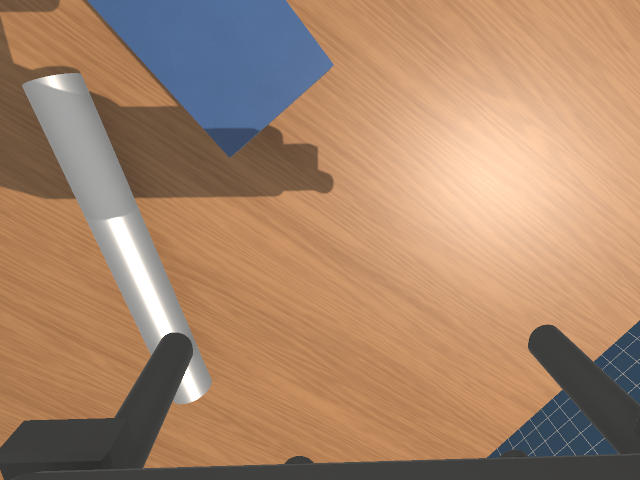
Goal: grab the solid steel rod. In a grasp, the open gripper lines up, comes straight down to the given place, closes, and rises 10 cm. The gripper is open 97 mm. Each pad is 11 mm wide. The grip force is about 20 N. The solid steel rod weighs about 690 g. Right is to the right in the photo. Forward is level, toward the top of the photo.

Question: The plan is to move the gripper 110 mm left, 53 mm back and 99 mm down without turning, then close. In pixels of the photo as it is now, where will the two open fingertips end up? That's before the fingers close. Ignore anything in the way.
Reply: [53, 325] and [227, 321]

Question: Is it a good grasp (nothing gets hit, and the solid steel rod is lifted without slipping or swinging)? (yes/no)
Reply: no

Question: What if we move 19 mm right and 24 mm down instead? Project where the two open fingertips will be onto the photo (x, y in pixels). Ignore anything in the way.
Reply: [268, 303] and [544, 298]

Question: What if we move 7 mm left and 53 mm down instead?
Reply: [210, 269] and [443, 265]
